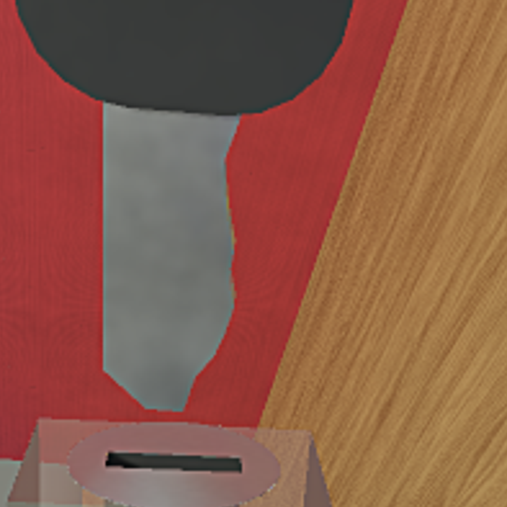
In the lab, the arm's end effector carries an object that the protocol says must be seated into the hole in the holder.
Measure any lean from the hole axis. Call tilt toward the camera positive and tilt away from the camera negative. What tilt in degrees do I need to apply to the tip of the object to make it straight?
+11.3°

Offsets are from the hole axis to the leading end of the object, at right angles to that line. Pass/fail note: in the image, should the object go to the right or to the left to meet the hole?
To the right

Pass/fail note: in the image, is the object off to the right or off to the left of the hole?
Off to the left

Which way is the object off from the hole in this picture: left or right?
left

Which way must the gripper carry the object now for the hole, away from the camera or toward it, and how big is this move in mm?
Toward the camera, 5 mm.

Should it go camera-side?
Yes.
